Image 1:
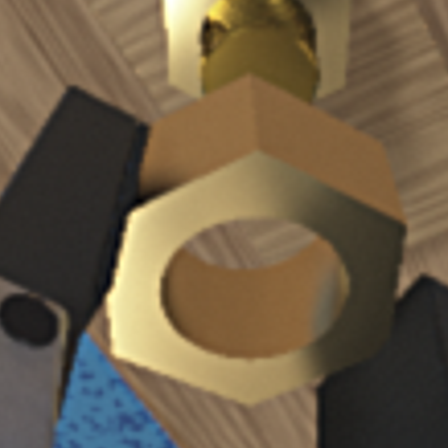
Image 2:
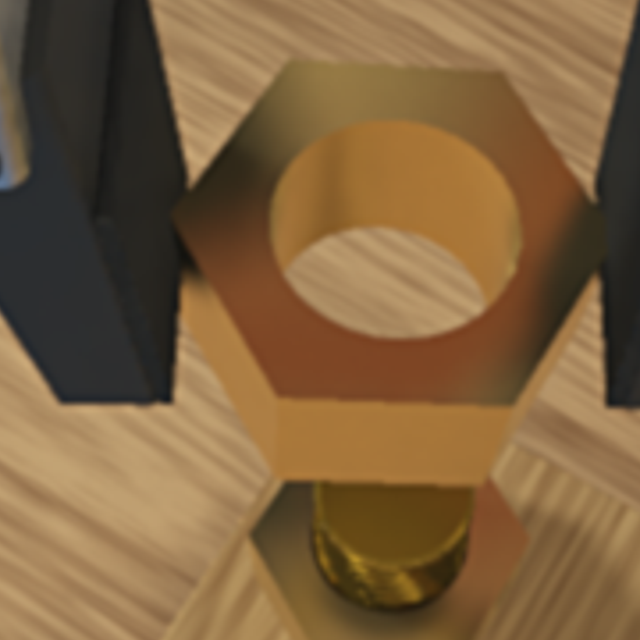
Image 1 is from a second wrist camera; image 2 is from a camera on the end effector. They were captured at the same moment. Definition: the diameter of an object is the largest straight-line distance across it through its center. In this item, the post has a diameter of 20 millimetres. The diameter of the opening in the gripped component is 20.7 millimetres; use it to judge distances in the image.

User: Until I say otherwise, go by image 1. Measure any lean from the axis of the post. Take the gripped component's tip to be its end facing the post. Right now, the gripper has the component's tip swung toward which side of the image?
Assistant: Left
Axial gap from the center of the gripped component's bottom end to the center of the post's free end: 40 mm
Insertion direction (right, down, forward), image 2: [-0.04, 0.36, 0.93]
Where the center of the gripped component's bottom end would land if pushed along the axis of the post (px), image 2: (369, 482)
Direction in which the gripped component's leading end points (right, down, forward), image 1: [-0.03, -0.68, 0.74]
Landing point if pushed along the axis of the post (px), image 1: (245, 68)
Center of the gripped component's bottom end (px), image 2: (379, 323)
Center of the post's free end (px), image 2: (395, 488)
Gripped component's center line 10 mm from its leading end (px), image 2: (389, 269)
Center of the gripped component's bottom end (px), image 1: (246, 204)
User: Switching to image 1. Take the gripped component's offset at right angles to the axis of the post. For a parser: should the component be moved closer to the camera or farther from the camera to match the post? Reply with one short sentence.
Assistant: It should be moved farther from the camera.
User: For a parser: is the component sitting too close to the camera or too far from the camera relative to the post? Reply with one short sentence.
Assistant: It is too close to the camera.
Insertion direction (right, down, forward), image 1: [0.02, -0.66, 0.75]
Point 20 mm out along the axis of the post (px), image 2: (403, 419)
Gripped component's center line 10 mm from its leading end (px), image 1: (250, 254)
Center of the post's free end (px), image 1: (259, 80)
